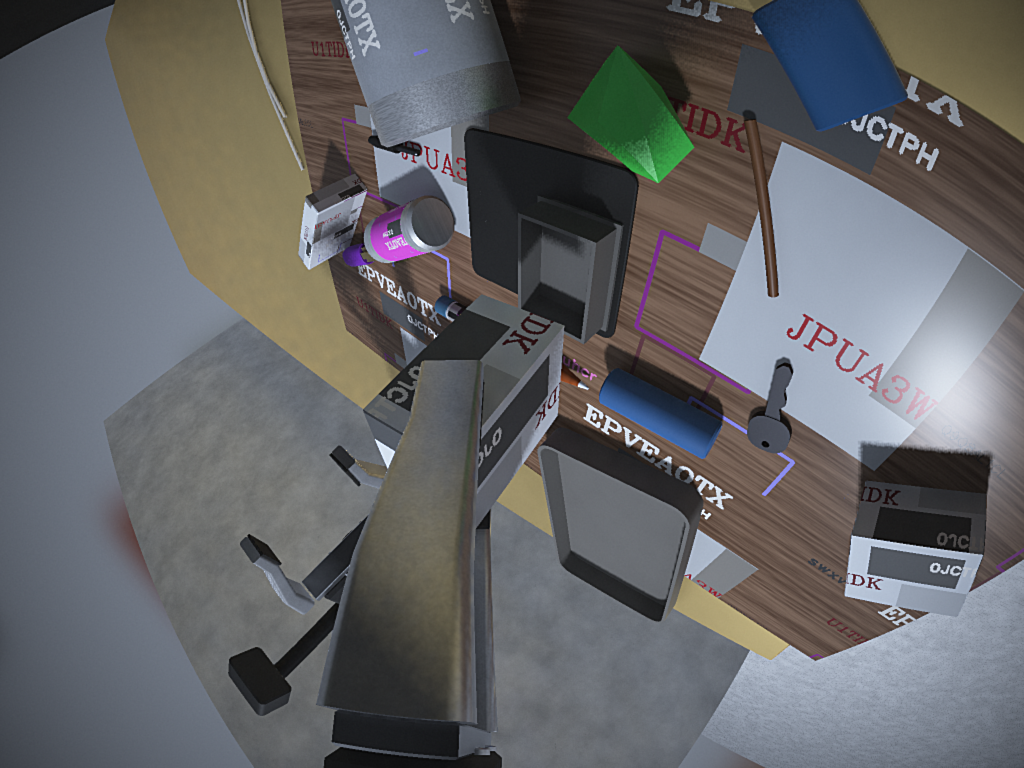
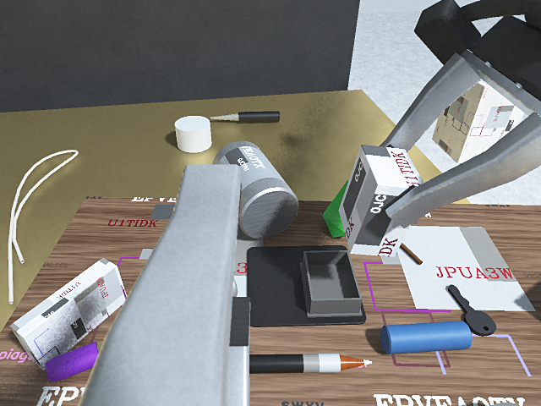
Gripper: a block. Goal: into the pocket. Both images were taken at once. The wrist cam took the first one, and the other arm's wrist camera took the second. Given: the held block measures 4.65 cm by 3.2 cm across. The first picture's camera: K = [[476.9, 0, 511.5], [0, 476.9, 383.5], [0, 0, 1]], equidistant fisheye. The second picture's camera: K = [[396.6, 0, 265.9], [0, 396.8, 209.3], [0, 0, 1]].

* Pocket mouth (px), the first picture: [552, 280]
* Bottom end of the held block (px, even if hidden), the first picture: [522, 357]
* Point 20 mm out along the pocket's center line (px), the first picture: [523, 301]
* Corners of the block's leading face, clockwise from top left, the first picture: [483, 294], [563, 325], [557, 413], [490, 382]
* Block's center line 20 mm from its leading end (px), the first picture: [492, 393]
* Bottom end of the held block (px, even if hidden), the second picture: [364, 232]
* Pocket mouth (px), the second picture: [331, 273]
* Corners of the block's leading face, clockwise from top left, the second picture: [339, 211], [377, 214], [393, 256], [350, 253]
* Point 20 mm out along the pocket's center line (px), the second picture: [334, 256]
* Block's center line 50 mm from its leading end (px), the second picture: [387, 177]
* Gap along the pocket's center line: 45.1 mm
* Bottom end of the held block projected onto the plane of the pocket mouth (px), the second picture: [355, 274]
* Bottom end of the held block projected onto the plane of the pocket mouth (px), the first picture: [590, 300]
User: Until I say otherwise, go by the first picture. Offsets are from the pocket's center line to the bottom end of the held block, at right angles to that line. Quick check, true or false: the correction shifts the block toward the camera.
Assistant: False
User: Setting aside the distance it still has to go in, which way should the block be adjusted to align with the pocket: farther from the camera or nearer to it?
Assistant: Farther
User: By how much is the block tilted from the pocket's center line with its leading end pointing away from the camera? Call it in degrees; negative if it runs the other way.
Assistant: 3
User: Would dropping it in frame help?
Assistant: No
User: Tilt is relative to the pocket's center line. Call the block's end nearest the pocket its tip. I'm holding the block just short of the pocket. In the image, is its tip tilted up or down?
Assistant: Up
